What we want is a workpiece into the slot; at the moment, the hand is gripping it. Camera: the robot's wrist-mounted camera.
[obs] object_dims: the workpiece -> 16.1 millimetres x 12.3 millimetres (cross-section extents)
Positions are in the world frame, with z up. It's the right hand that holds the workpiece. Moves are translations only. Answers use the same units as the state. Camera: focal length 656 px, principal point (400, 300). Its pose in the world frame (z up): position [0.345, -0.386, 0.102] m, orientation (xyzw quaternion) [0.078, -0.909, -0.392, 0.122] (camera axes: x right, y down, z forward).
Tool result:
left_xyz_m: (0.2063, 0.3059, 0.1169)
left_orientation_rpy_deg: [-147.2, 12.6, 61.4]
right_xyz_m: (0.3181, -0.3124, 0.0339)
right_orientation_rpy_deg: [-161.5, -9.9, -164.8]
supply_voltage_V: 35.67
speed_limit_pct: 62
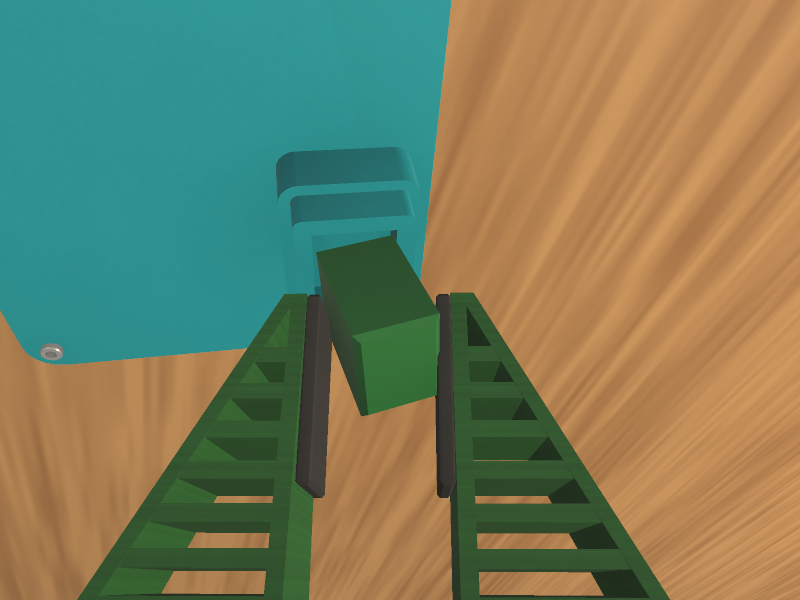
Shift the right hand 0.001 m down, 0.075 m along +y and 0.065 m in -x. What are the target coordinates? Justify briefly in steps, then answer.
Now at (0.3181, -0.3124, 0.0339)
Move by (-0.0650, 0.0750, -0.0010)
x: 0.3181 - 0.0650 = 0.2531
y: -0.3124 + 0.0750 = -0.2374
z: 0.0339 - 0.0010 = 0.0329
Answer: (0.2531, -0.2374, 0.0329)
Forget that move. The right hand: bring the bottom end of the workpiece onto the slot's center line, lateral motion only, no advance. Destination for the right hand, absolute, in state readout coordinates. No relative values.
(0.3173, -0.3092, 0.0339)
